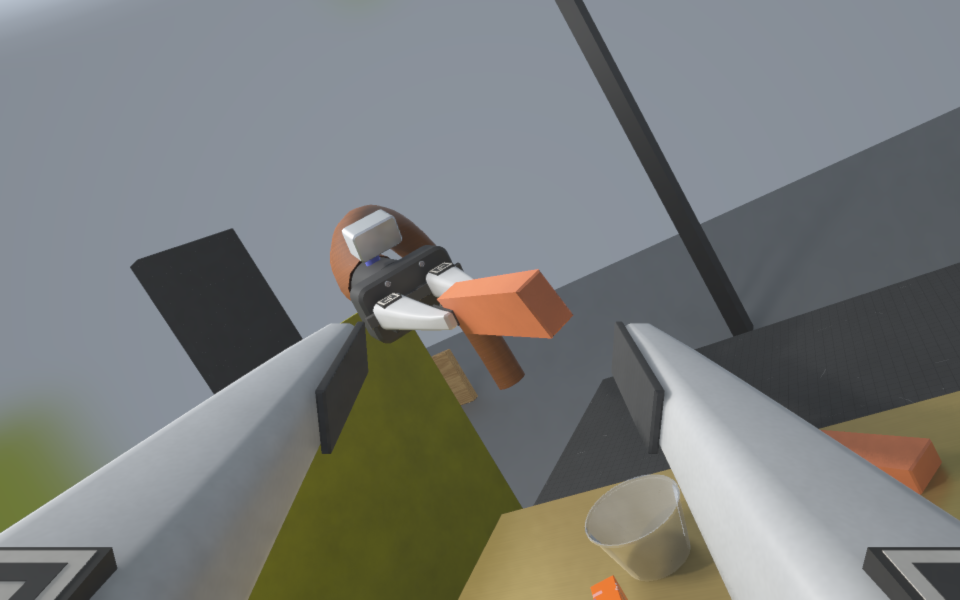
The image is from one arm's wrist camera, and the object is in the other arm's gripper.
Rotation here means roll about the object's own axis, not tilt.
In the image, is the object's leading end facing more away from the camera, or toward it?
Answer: toward
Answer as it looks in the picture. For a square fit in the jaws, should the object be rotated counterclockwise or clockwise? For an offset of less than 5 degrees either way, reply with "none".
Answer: clockwise
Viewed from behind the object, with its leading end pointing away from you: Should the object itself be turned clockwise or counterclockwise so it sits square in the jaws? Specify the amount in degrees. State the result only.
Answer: counterclockwise, 11 degrees
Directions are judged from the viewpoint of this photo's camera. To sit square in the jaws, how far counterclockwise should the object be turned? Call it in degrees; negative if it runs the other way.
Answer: -11
